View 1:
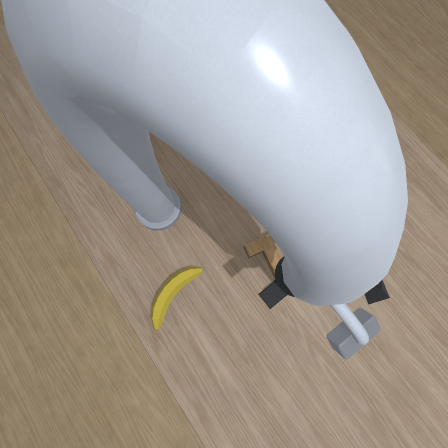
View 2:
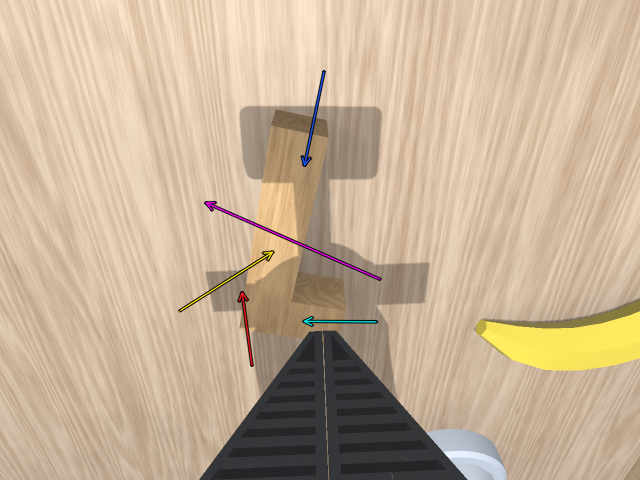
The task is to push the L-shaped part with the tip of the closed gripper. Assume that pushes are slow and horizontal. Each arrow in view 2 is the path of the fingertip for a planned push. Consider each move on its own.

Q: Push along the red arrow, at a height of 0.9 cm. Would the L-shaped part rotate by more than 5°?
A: Yes.

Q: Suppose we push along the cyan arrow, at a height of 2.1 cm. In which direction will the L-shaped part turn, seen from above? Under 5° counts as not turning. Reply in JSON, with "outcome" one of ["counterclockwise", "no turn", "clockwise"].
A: {"outcome": "clockwise"}
